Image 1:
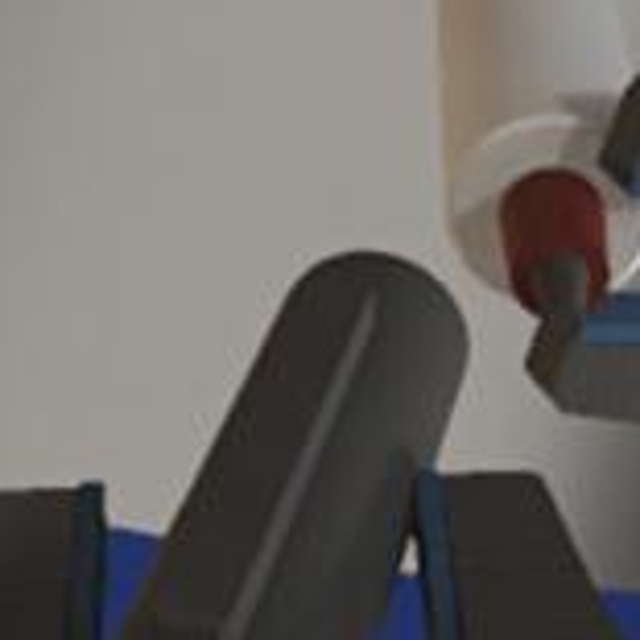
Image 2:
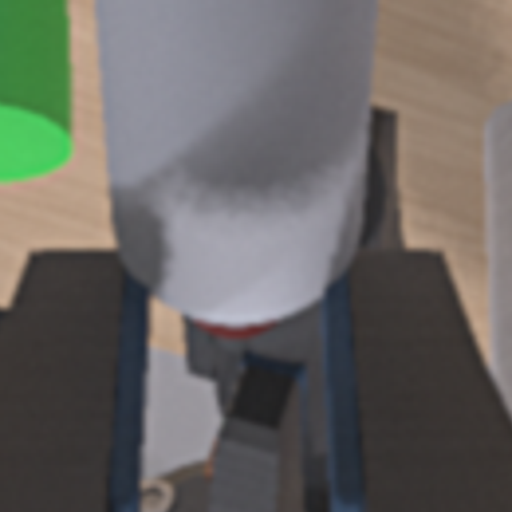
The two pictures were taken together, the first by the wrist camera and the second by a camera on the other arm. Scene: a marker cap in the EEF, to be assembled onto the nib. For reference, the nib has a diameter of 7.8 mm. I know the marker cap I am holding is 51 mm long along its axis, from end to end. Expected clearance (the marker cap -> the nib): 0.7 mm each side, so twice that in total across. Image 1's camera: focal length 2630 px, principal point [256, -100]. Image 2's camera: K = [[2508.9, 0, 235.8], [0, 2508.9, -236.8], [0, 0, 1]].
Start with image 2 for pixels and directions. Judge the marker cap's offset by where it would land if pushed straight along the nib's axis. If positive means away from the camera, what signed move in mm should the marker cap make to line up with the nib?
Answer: -12.3 mm

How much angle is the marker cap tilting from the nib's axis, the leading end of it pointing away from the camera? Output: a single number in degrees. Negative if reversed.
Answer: -10

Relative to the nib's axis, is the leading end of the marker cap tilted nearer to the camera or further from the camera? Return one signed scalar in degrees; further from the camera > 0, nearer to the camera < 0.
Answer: -10

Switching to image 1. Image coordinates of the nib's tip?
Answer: [565, 322]

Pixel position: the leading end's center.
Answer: [373, 338]

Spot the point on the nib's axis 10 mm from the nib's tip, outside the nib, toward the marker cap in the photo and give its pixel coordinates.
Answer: [575, 397]

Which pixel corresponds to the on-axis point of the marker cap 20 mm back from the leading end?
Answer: [313, 483]

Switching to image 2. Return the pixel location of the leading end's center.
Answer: [295, 190]

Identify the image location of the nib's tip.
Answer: [236, 336]

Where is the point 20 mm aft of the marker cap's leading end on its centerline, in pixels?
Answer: [292, 278]

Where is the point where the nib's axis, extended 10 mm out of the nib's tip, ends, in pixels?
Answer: [236, 402]

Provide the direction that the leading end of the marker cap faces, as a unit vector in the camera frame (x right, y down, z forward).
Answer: [-0.01, -0.49, -0.87]

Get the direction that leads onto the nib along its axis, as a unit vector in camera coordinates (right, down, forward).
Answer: [0.00, -0.64, -0.77]

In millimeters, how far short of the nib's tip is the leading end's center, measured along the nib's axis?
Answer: 1.7 mm

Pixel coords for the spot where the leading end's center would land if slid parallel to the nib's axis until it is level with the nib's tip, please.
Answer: [295, 177]

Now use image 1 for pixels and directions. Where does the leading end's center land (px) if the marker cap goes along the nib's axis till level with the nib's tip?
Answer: [374, 325]
